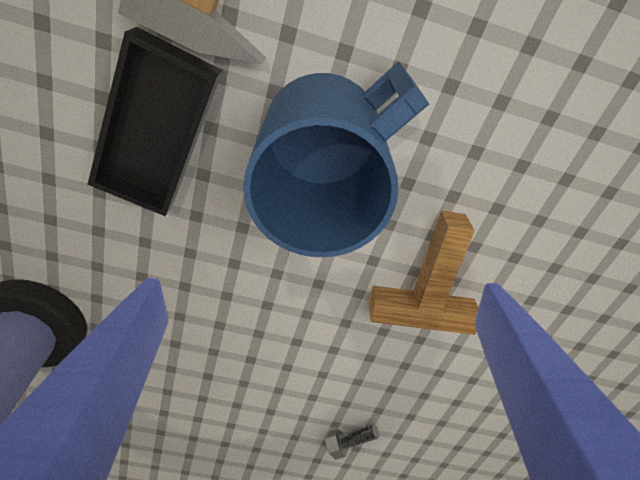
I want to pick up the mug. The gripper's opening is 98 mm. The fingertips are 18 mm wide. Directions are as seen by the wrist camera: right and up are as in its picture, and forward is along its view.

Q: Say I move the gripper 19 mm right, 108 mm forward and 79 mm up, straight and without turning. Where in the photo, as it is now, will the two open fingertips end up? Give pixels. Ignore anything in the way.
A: (266, 130) and (443, 132)

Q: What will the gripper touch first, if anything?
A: The mug

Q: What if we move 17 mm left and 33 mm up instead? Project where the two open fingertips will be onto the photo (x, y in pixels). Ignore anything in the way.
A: (111, 194) and (426, 198)

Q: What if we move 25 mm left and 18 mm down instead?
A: (83, 358) and (398, 362)
